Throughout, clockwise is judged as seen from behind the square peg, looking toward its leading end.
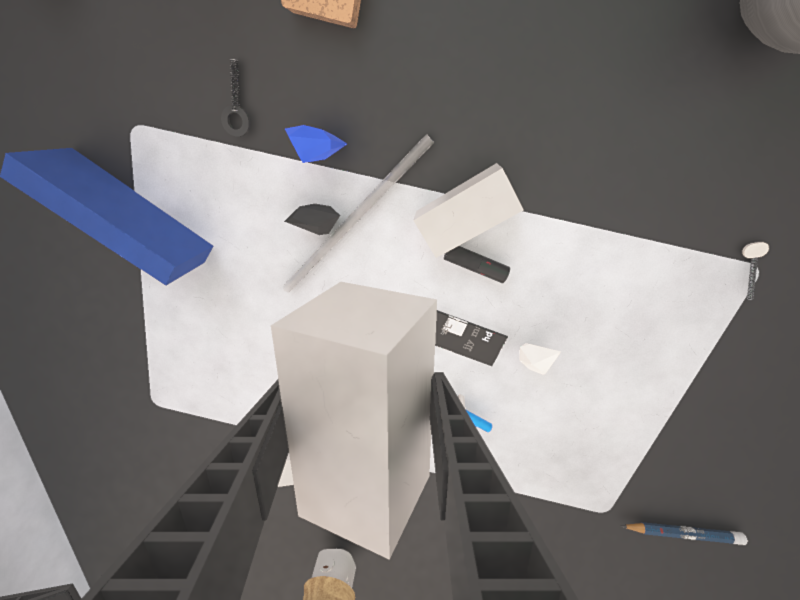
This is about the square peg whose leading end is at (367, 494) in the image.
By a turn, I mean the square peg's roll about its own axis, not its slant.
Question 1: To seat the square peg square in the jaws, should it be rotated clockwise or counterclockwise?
Counterclockwise
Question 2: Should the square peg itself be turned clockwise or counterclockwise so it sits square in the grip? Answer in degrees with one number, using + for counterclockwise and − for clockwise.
25.0
